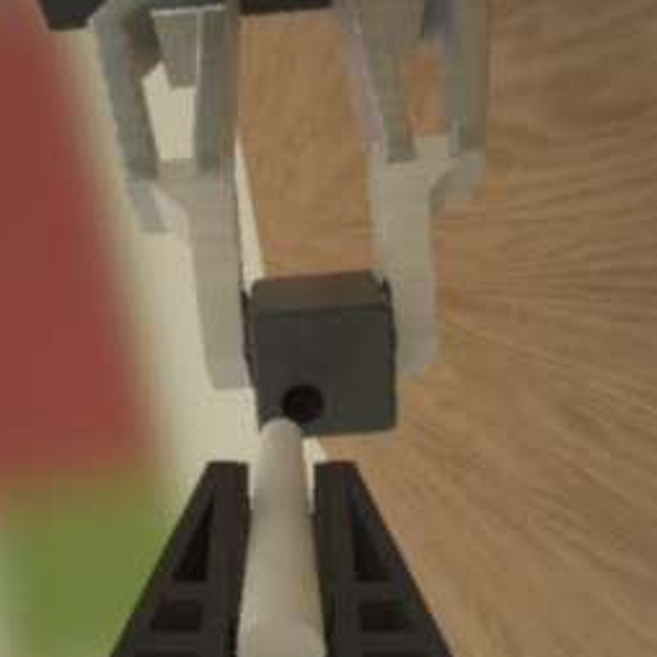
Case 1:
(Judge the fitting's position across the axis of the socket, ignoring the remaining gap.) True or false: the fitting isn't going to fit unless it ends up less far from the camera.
True
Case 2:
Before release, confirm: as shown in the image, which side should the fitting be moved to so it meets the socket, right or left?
Right
